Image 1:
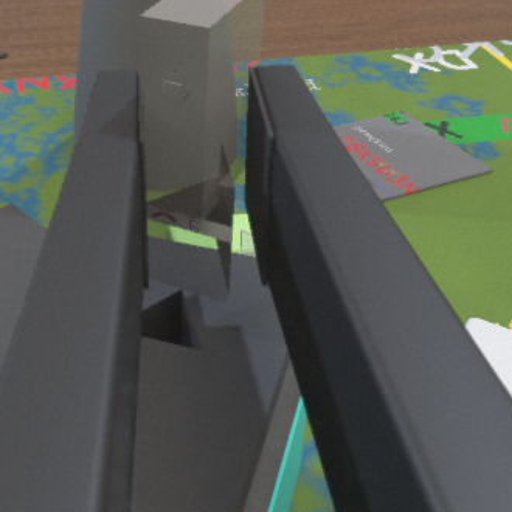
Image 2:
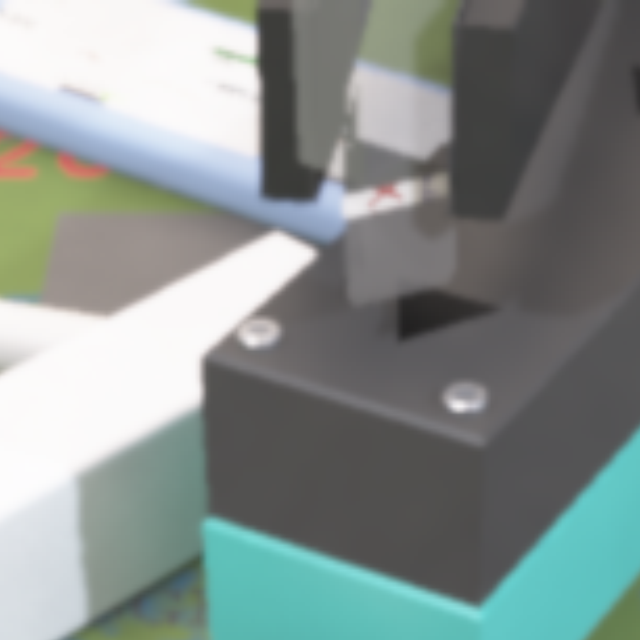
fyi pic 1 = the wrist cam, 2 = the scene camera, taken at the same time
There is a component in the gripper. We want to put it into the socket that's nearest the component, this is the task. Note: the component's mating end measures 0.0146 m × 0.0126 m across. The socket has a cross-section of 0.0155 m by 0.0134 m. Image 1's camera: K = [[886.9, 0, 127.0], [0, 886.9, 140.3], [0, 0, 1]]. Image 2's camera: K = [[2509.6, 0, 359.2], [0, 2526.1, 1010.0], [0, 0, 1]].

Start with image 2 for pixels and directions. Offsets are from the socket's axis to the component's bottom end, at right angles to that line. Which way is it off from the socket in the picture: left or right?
Left

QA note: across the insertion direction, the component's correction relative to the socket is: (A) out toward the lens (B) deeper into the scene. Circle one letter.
B

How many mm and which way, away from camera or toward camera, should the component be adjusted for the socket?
3 mm away from the camera.

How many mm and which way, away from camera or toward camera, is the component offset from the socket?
3 mm toward the camera.

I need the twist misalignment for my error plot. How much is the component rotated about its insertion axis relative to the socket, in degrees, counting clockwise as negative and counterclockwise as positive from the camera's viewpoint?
-7°

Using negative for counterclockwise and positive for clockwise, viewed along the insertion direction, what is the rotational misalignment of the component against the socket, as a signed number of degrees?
+7°

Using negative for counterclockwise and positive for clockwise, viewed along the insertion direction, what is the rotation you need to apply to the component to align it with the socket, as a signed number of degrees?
-7°
